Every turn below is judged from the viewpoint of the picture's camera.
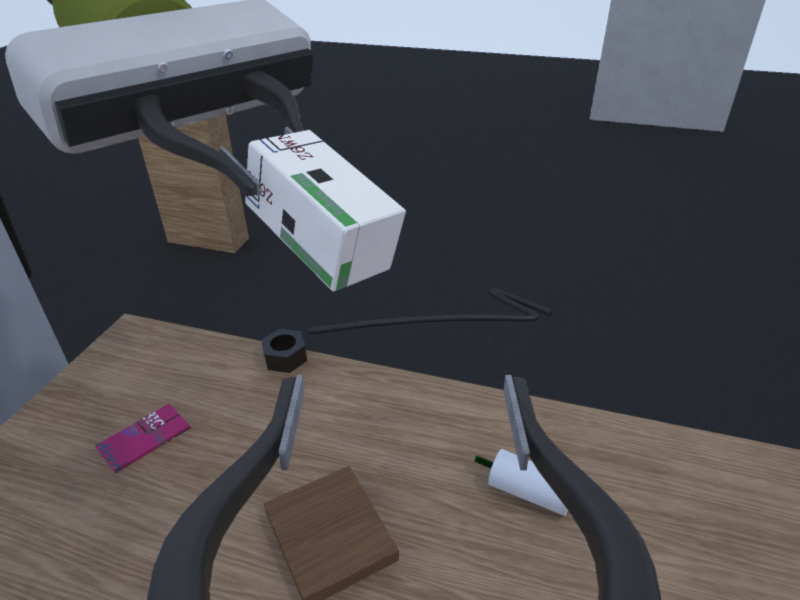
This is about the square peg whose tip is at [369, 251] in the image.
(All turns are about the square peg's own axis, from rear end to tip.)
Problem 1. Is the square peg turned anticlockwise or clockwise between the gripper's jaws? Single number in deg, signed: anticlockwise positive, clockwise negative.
-4.8

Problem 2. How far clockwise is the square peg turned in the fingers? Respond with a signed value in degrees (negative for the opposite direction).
4.8
